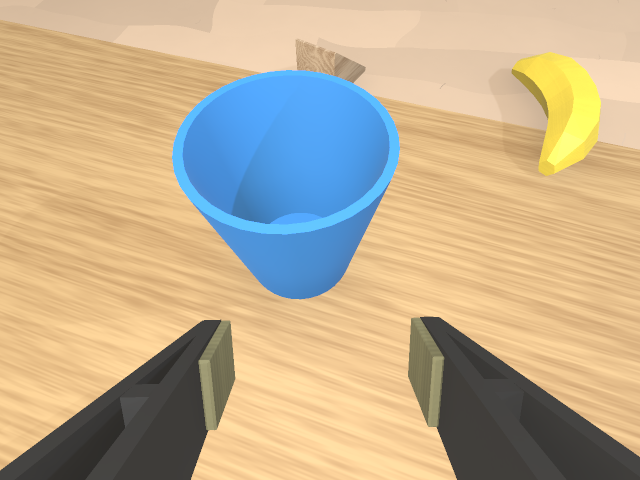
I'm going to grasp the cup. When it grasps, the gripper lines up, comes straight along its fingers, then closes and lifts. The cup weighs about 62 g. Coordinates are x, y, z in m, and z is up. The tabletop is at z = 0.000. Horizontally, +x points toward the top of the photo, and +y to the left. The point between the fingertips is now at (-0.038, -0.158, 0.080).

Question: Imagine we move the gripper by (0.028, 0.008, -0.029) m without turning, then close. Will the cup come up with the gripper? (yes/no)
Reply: no

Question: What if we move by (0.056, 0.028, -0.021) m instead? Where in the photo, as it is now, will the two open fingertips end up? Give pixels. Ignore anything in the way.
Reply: (191, 216) and (307, 214)

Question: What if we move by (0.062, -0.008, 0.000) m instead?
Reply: (280, 166) and (409, 164)

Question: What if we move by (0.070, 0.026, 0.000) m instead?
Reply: (187, 150) and (312, 148)

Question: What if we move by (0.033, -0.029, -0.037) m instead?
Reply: (338, 287) and (452, 285)
